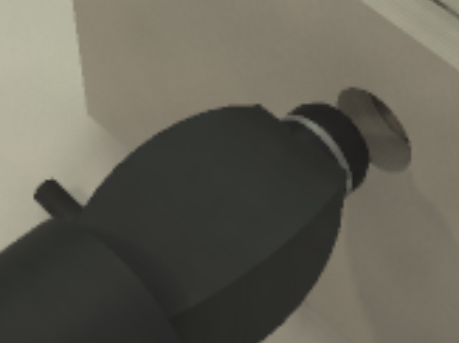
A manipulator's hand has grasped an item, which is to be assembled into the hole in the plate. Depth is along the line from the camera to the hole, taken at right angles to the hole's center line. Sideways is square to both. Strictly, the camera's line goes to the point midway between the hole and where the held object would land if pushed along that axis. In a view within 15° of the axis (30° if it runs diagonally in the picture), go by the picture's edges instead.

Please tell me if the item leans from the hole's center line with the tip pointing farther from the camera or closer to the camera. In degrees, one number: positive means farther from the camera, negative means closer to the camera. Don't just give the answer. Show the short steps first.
If it were straight, the item would be seen about 61° from end-on
It's seen about 58° from end-on
Its back end leans 61 - 58 = 3° closer to the camera, so its tip points farther from the camera
So: 3
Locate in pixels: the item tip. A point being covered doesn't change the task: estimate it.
(337, 139)
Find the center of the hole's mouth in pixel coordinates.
(373, 130)
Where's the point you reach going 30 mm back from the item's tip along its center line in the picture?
(135, 296)
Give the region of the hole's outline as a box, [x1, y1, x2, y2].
[336, 87, 411, 173]
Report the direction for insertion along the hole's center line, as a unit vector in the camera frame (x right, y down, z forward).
[0.69, -0.54, 0.49]
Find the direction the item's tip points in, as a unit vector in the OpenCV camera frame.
[0.67, -0.53, 0.53]
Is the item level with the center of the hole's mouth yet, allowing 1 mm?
no
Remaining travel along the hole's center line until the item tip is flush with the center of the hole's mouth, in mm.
4.6 mm
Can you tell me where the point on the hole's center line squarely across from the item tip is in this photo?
(345, 152)
